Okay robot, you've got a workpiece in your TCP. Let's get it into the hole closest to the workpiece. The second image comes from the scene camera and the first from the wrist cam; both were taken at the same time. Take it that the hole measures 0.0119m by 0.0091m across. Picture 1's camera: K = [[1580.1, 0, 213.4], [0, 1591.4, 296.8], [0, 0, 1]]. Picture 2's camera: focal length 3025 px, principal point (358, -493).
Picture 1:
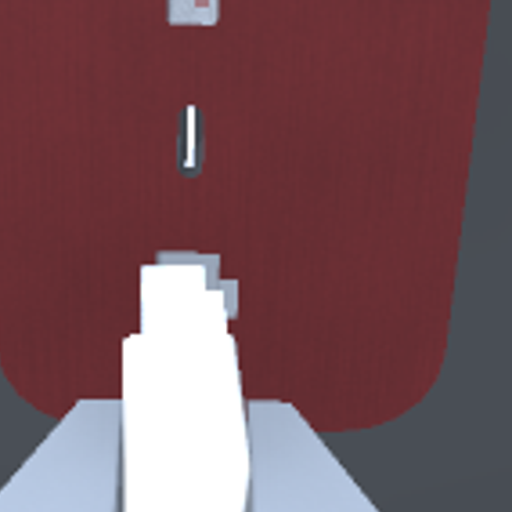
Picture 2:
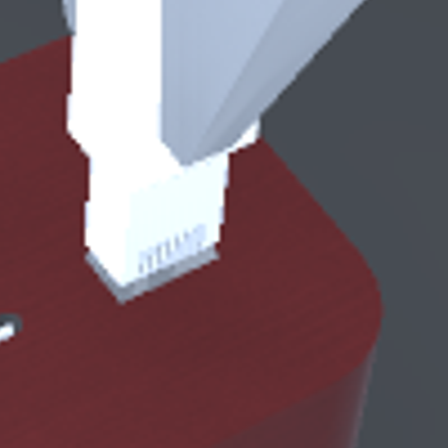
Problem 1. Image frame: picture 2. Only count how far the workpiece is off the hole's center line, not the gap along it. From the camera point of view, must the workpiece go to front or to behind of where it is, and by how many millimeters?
To behind, 2.4 mm
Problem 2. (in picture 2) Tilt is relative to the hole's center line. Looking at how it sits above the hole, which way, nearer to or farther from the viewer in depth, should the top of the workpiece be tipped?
Toward the viewer
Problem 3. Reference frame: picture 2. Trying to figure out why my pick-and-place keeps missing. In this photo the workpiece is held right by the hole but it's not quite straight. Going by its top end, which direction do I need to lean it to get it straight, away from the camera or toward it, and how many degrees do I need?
Toward the camera, 4°
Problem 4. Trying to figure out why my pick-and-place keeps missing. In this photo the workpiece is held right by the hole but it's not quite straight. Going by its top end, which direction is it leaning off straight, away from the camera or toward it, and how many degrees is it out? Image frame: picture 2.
Away from the camera, 4°
